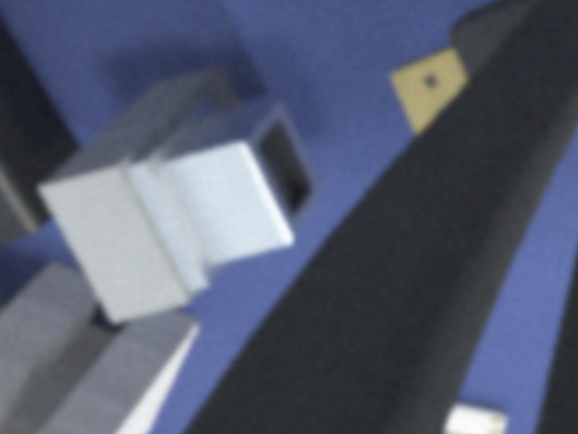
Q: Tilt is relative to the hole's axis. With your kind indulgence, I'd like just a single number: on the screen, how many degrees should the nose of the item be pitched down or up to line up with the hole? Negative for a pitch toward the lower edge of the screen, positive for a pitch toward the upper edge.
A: +6°
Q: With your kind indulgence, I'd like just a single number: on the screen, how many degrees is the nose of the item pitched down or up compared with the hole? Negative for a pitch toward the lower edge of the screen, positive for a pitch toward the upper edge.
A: -6°
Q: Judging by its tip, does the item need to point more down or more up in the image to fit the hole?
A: up
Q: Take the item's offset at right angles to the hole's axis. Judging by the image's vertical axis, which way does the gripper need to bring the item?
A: Down
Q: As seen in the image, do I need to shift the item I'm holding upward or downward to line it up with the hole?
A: downward
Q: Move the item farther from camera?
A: Yes
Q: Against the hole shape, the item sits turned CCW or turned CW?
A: CW
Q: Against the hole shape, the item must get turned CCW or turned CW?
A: CCW
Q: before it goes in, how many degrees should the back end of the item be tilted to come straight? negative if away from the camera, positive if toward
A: -4°
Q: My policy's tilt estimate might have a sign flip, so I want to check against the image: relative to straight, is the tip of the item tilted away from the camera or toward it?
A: The tip is tilted away from the camera.
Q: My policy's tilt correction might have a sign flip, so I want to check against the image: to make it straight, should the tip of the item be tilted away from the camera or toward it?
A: The tip should be tilted toward the camera.
